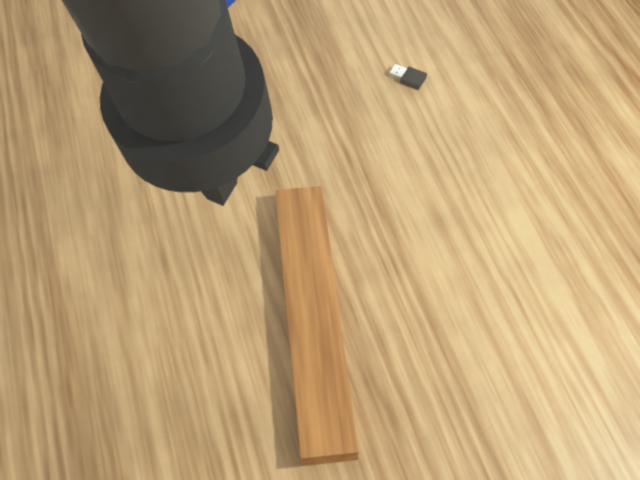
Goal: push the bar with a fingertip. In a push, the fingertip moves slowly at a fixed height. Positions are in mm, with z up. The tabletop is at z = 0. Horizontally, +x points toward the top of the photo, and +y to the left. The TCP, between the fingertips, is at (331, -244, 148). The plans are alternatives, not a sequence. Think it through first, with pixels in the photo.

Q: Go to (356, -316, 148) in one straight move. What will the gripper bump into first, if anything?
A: Path of the gripper's tip: (222, 192) to (346, 158)
Height above the table: 148 mm to 148 mm
Nothing is in the way.
Answer: Nothing

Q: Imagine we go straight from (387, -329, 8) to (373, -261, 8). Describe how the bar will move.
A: Center of mass: (312, 312)
Path: (357, 243) to (269, 259)
Looking along the push, its line passes 52 mm right of the center of mass.
Pushing on the right turns it counterclockwise.
Answer: It slides, and turns counterclockwise by about 25° (seen from above).
